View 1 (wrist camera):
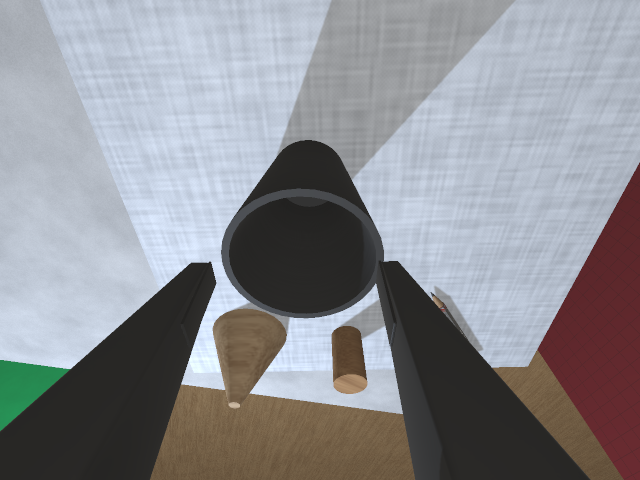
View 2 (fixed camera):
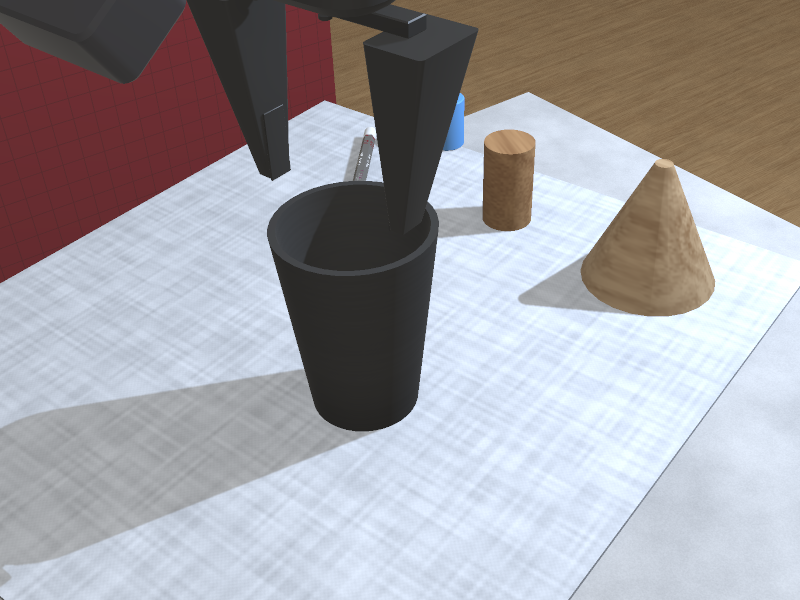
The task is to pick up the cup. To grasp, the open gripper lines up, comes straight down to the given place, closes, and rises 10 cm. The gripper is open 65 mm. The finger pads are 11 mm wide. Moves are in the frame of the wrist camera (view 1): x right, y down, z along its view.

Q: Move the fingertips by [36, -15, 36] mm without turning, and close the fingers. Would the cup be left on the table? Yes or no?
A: No

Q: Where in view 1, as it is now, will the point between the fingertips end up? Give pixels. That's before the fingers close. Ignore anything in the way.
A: [371, 235]

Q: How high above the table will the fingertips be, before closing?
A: 82 mm
